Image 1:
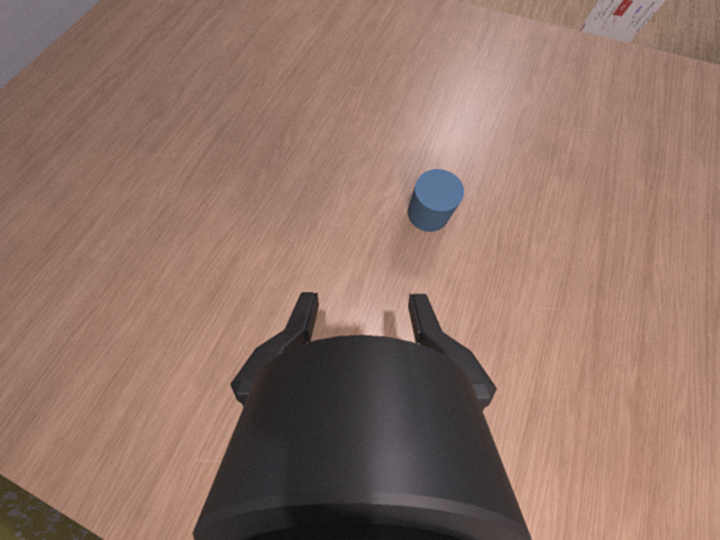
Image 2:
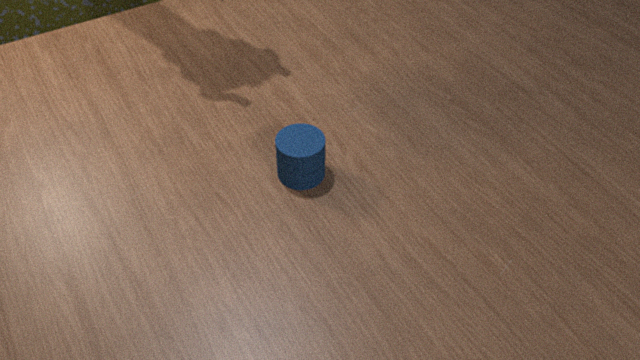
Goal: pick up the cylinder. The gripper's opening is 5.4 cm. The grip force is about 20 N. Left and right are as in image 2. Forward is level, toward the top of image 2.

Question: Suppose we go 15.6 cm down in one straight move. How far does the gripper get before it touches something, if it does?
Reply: About 14.7 cm
